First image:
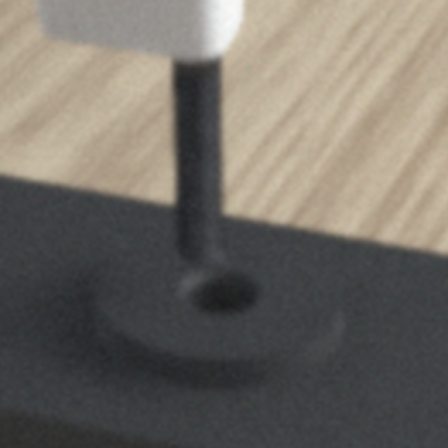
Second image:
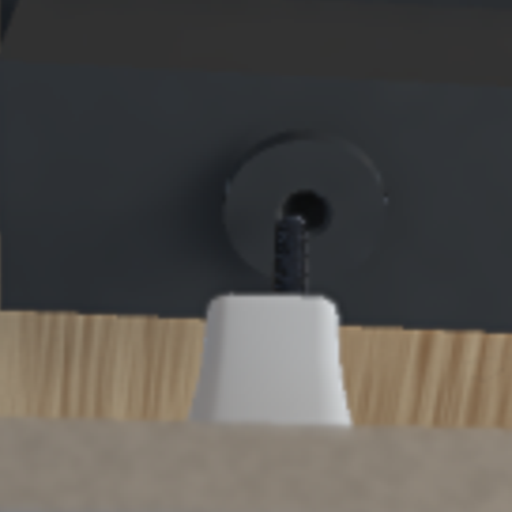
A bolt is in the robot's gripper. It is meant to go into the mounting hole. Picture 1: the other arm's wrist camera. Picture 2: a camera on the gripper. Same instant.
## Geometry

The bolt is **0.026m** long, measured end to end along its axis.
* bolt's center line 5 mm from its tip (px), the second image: (290, 261)
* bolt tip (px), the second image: (290, 227)
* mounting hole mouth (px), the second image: (304, 213)
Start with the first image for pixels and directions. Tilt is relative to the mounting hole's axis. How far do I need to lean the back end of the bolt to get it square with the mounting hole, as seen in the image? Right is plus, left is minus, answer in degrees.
2°
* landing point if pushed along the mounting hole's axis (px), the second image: (291, 213)
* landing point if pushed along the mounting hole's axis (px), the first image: (199, 288)
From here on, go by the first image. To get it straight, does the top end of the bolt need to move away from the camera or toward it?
Away
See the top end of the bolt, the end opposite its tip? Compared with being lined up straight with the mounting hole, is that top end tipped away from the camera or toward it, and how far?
Toward the camera, 8 degrees.
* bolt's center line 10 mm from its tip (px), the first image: (197, 118)
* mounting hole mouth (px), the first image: (219, 291)
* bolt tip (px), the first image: (200, 251)
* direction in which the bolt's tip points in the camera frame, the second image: [-0.01, -0.52, 0.85]
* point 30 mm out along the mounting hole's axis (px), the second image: (304, 400)
